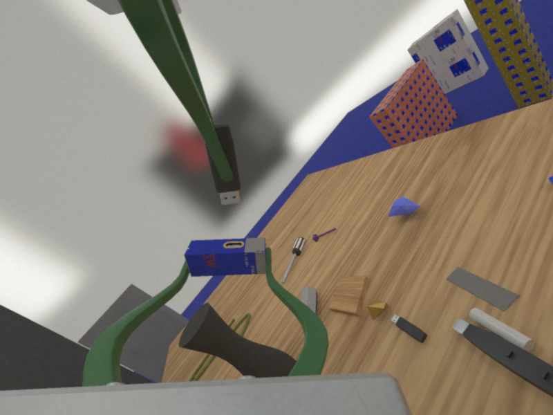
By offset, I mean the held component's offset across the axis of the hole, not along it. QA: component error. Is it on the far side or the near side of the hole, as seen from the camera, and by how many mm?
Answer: Near side, 3.1 mm
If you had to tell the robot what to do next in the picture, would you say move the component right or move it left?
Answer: I'd say move it left.
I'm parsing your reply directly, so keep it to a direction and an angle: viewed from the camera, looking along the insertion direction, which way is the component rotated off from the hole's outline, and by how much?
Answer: counterclockwise 9°
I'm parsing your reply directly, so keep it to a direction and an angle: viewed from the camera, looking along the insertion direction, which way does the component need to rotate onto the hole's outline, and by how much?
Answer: clockwise 9°
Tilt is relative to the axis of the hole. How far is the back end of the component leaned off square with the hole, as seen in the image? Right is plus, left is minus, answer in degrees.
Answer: -2°
